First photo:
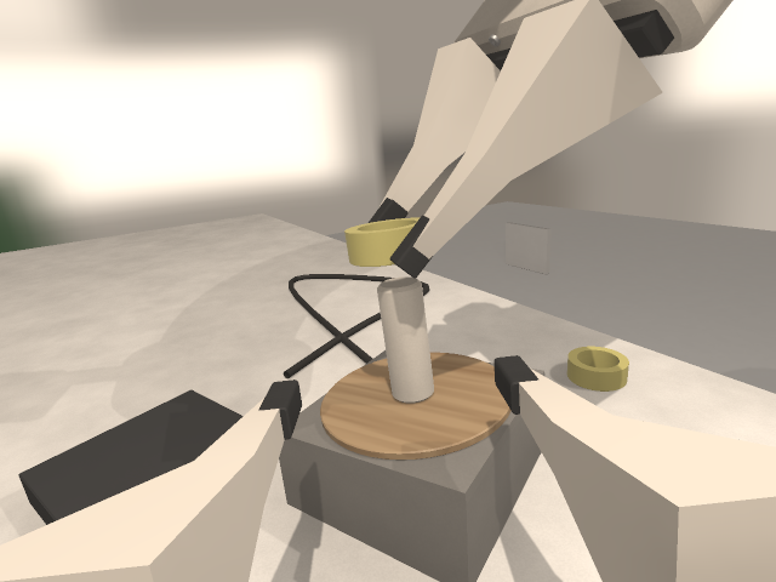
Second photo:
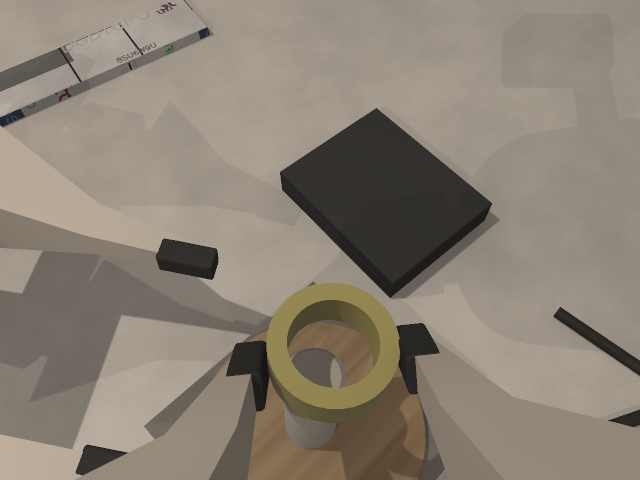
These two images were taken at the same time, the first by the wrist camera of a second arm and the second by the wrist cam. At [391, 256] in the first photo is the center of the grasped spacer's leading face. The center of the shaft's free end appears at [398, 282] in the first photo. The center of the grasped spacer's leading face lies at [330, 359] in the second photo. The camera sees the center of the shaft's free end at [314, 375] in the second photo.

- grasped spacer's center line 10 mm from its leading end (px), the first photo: [387, 231]
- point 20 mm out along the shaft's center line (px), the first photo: [391, 231]
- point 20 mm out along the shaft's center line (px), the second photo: [317, 347]
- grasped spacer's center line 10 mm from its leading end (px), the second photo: [332, 345]
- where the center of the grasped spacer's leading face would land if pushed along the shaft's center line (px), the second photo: [328, 372]
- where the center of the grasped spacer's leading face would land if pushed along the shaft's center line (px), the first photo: [394, 280]
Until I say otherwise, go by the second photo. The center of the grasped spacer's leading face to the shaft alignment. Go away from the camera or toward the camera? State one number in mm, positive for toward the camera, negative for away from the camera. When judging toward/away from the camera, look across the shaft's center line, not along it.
1.4
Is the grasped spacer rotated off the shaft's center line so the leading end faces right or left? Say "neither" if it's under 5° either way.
neither
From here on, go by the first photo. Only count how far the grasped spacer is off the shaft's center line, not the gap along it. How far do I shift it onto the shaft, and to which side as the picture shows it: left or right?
1.6 mm to the right
